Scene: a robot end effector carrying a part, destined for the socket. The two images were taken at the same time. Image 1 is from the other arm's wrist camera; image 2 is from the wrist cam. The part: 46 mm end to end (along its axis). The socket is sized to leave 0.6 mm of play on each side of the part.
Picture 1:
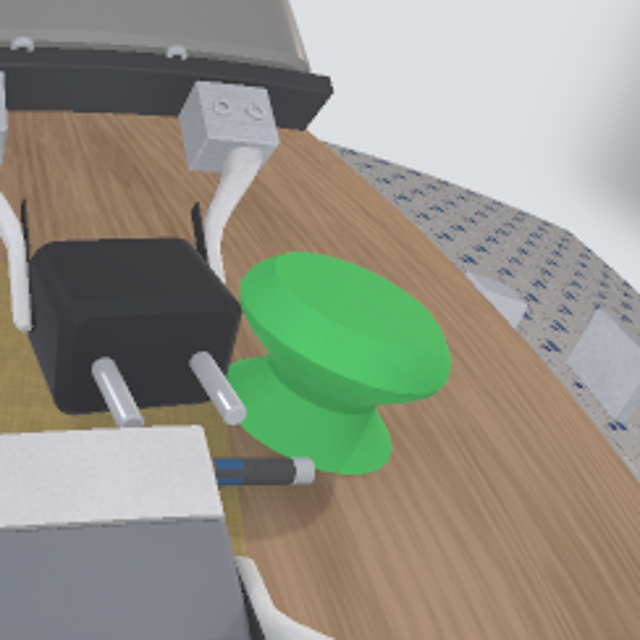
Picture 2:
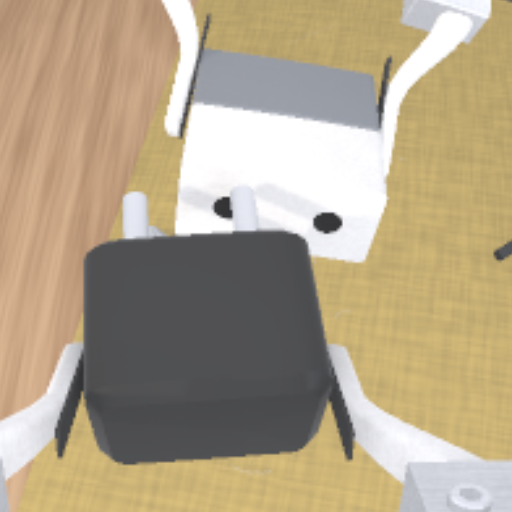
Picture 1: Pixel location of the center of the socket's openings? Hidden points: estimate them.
(86, 469)
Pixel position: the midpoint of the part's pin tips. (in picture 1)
(185, 421)
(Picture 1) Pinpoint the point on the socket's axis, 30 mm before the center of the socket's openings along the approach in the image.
(73, 354)
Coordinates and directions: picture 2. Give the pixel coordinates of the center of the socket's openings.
(278, 215)
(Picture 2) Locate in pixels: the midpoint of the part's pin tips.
(188, 194)
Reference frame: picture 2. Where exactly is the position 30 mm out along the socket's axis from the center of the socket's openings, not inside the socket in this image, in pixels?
(271, 344)
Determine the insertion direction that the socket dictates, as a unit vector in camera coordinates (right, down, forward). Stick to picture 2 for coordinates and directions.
[0.11, -0.83, 0.54]
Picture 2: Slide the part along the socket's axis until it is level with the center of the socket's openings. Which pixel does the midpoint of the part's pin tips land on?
(190, 178)
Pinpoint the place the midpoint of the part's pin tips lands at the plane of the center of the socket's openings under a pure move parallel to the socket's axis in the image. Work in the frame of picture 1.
(190, 439)
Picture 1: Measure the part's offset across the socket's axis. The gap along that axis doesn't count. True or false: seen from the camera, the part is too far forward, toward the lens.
True
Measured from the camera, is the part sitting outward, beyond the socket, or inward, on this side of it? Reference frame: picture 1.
Inward
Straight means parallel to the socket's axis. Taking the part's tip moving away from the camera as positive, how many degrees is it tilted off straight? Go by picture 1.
-3°
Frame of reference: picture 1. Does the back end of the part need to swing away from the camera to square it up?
No
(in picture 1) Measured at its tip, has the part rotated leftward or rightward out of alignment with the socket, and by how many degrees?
Rightward, 11°
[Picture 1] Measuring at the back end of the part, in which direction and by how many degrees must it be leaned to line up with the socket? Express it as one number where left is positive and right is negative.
-11°
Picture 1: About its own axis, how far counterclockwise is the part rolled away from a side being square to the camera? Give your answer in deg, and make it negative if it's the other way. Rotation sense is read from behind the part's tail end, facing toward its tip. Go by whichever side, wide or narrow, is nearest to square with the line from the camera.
32
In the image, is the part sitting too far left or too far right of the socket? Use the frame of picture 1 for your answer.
Right
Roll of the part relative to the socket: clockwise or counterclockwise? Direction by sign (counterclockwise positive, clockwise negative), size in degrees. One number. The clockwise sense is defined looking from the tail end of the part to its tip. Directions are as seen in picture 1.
5
